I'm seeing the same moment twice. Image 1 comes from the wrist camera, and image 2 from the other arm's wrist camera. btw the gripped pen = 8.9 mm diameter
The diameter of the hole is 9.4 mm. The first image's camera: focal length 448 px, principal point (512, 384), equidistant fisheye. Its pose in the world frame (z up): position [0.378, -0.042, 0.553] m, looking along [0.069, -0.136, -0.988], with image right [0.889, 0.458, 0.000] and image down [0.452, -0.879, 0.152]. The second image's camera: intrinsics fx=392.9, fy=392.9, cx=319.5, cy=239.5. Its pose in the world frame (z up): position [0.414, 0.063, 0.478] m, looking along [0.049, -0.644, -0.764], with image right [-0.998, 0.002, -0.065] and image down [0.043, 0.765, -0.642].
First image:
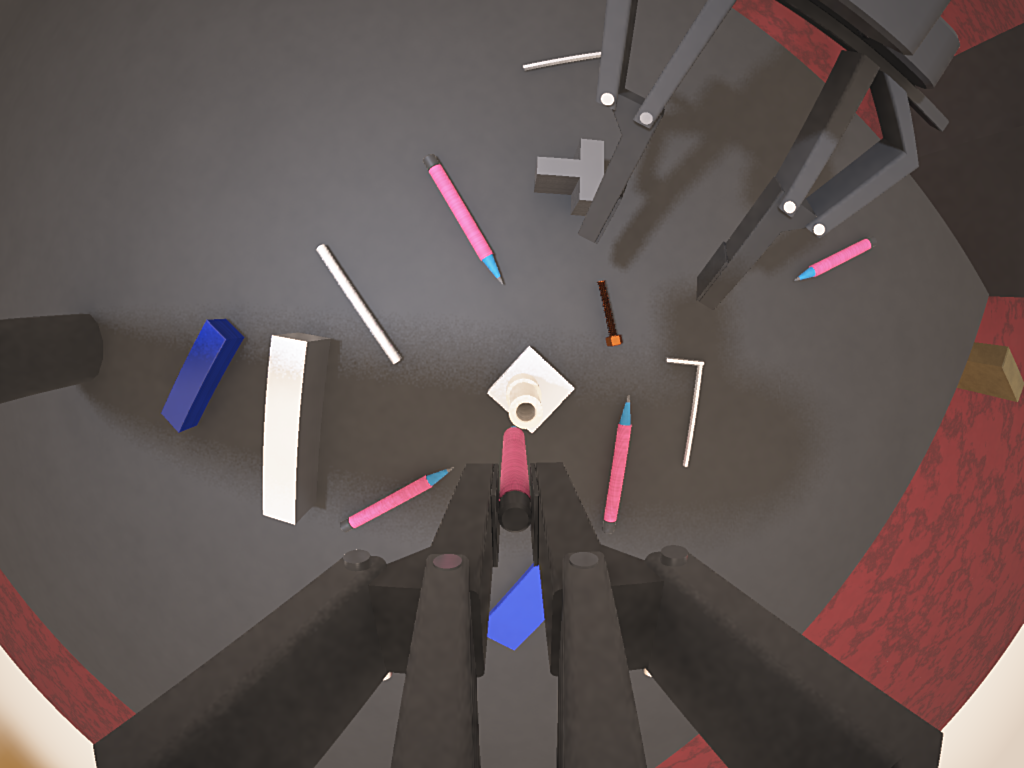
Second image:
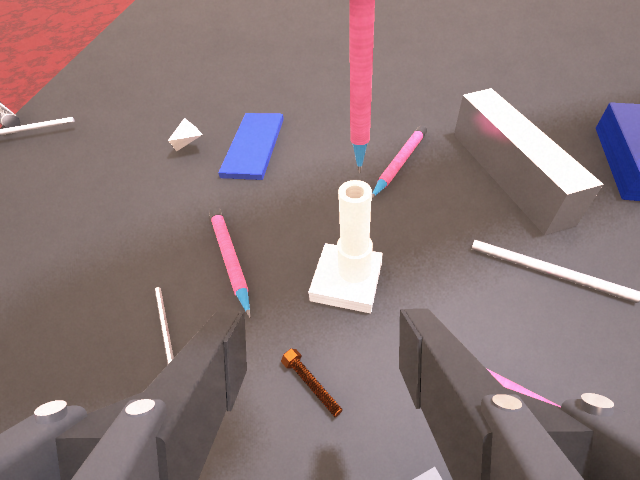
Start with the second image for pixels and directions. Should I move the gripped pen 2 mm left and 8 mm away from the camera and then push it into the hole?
Not yet. That move goes the wrong way. Move the gripped pen 2 mm left and 8 mm towards the camera. Then guide it straight in.
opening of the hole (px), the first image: (526, 412)
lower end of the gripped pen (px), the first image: (513, 425)
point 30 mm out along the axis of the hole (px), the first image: (528, 427)
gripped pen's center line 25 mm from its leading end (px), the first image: (514, 440)
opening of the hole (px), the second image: (354, 191)
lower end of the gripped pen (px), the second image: (359, 172)
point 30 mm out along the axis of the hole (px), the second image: (355, 140)
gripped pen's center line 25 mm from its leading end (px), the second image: (360, 129)
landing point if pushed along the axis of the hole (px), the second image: (359, 180)
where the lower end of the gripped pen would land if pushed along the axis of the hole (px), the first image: (513, 423)
